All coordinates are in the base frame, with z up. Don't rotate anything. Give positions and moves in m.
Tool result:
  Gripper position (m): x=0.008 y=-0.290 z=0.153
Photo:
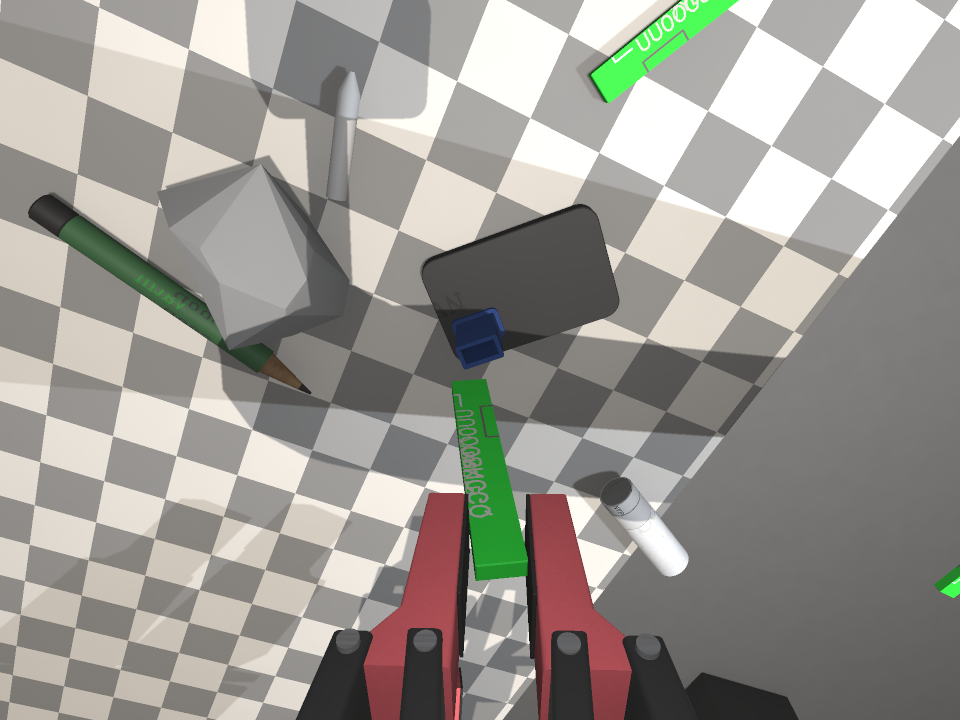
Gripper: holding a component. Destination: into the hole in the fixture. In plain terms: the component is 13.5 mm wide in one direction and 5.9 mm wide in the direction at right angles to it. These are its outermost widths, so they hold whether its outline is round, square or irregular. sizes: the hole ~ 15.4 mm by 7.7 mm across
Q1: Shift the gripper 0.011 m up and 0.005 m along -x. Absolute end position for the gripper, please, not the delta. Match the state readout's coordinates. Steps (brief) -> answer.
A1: Now at x=0.008 y=-0.290 z=0.153
Move by x=-0.005 y=0.000 z=0.011
x: 0.008 - 0.005 = 0.003
y: -0.290 + 0.000 = -0.290
z: 0.153 + 0.011 = 0.164
Answer: x=0.003 y=-0.290 z=0.164
